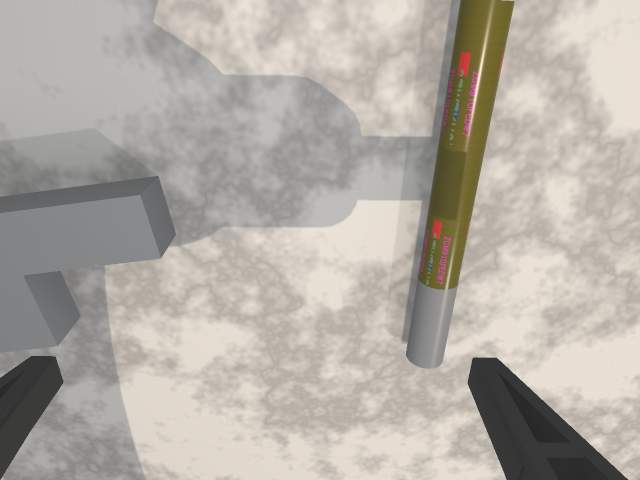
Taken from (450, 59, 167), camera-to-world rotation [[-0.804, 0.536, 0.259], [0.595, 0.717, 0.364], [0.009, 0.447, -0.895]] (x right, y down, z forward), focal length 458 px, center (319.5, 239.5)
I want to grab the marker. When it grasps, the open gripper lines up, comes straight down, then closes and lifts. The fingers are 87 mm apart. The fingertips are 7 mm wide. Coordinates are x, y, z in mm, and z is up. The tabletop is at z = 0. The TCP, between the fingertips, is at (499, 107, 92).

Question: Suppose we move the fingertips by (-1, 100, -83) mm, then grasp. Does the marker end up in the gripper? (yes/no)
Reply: no

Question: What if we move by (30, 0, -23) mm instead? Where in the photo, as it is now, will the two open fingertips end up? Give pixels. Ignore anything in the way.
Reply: (28, 362) and (347, 363)

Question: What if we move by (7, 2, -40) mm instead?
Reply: (118, 289) and (413, 290)
